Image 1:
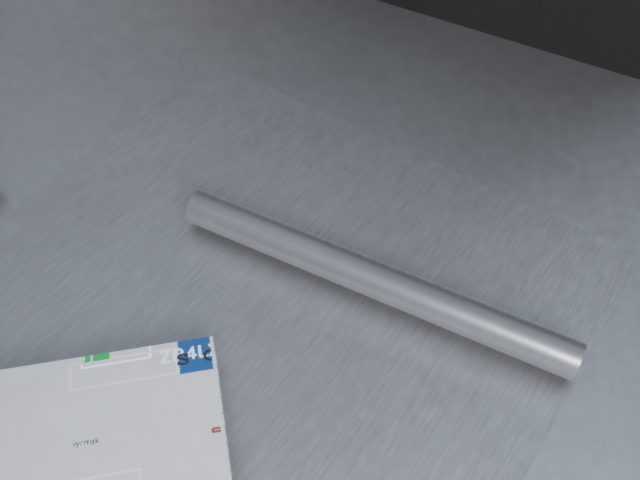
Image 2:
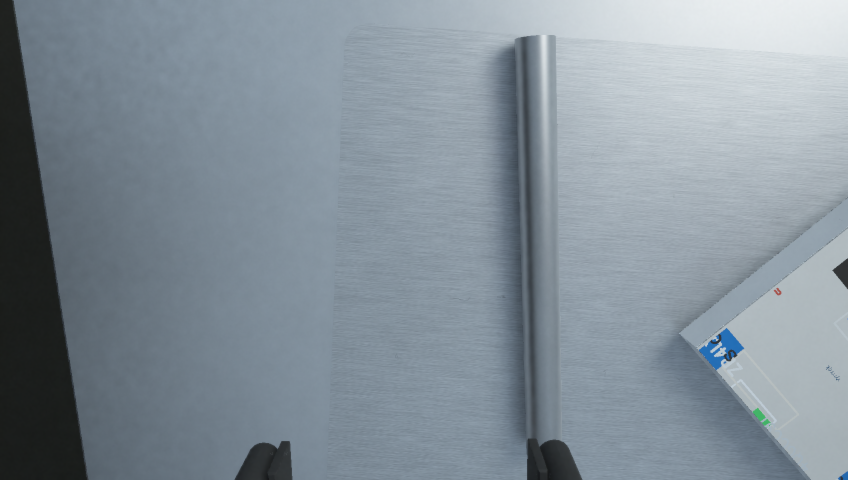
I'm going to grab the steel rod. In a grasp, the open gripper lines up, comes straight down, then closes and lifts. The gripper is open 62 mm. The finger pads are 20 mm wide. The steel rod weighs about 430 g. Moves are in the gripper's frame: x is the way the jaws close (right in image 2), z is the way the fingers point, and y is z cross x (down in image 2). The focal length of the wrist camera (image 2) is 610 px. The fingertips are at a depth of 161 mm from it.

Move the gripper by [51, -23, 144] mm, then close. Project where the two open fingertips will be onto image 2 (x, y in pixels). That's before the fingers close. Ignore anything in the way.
[456, 260] and [583, 259]

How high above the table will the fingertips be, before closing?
9 mm

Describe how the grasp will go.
It's held firmly, and lifts cleanly.

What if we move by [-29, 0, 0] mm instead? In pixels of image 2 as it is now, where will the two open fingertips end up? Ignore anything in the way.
[185, 474] and [418, 472]

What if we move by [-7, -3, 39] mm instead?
[296, 398] and [485, 396]

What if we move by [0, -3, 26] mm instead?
[310, 416] and [512, 414]
